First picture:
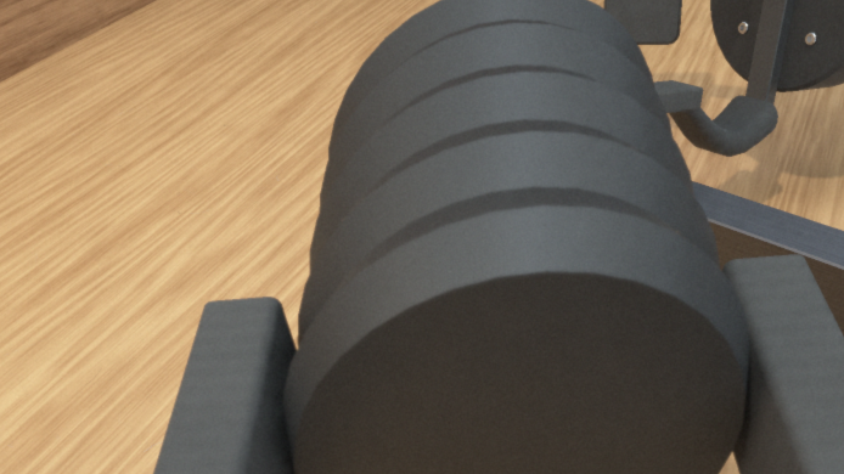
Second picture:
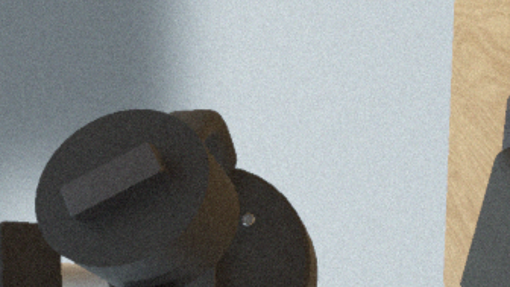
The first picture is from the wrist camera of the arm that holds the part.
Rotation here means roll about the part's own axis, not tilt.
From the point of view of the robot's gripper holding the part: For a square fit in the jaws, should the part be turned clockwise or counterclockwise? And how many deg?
Counterclockwise, 26.0°
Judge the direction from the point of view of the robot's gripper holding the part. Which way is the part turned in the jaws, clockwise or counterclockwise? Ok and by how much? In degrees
Clockwise, 26.0°
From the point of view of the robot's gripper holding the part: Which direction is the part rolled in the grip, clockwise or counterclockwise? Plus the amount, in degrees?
Clockwise, 26.0°
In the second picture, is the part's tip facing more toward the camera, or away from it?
Toward
